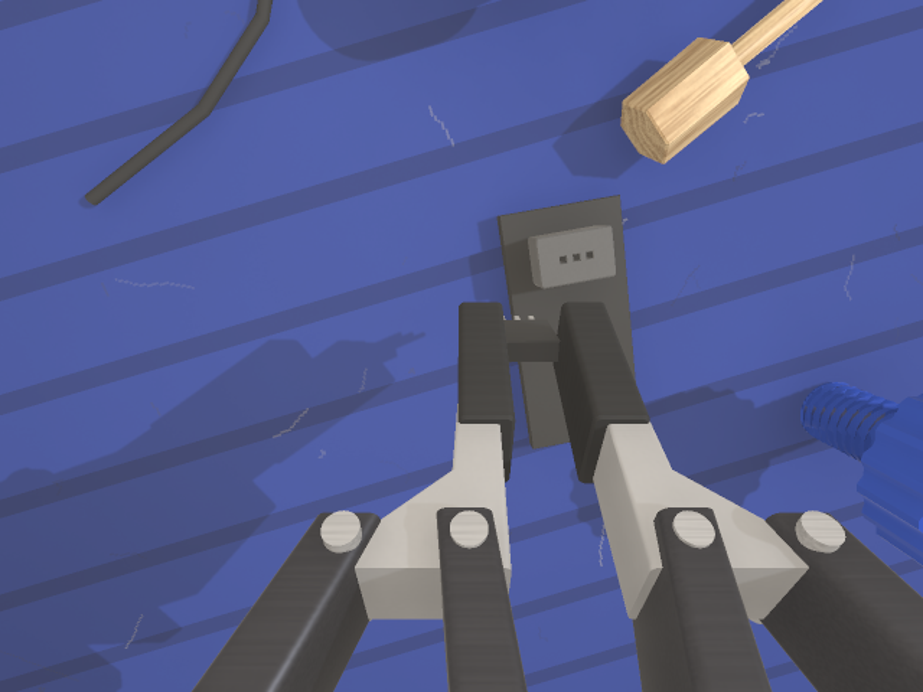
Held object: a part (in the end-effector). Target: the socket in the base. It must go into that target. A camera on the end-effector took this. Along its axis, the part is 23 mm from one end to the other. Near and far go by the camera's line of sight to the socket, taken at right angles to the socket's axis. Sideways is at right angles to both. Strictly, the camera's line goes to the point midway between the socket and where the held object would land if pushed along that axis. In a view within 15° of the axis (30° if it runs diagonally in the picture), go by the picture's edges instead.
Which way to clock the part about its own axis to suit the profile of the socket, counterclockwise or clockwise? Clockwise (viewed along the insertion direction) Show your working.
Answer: Across its tip, its midline runs from [499, 317] to [532, 317]
Matched to the socket, that would run from [499, 320] to [532, 315]
So it's rolled about 9° clockwise
So: Counterclockwise
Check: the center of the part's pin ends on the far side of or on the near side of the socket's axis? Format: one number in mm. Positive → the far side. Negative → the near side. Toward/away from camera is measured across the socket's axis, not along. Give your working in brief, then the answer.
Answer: Tip at [516, 317], socket at [576, 257]
Gap along the axis ≈ 8.6 mm
Pushed straight in, it lands at [510, 311]
Its miss has a component of 33.1 px to the near side
Scale that way ≈ 3.73 px/mm
Offset = 33.1 / 3.73 = 8.9 mm
So: -8.9
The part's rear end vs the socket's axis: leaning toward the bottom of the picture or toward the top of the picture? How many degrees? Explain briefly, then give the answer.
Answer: Tip at [516, 317]
20 mm back along its center line: [529, 346]
If it were straight, that would be at [533, 335]
The difference has a component of 12.2 px toward the bottom of the picture
At about 4.82 px/mm, that's 12.2 / 4.82 = 2.5 mm
Its rear end leans asin(2.5 / 20) = 7° that way, so its tip points toward the top of the picture
So: 7° down
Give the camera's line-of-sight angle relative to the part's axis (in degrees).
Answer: 19
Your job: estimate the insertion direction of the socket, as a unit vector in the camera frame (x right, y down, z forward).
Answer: [-0.07, -0.24, 0.97]
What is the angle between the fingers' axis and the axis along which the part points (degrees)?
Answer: 18
